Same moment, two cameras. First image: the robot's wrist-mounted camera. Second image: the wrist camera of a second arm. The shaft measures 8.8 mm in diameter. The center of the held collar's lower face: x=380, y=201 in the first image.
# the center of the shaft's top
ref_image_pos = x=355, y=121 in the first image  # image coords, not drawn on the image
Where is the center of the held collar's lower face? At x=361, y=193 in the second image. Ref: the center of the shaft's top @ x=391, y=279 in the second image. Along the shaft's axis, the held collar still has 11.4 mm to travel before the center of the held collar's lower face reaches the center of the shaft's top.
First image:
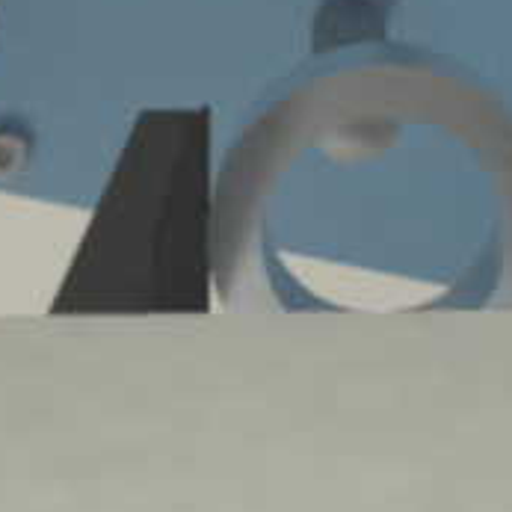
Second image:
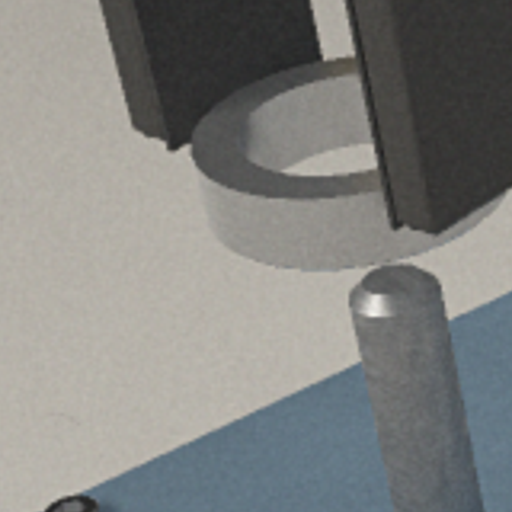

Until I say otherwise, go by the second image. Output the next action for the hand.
It's lined up and straight, so slide it straight on.
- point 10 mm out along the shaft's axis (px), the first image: x=357, y=160
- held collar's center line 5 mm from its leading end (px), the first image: x=383, y=226
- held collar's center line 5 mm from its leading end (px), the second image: x=351, y=144
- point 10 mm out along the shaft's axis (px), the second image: x=373, y=186
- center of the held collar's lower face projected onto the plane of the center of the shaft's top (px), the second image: x=383, y=299
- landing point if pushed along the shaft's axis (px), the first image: x=375, y=153
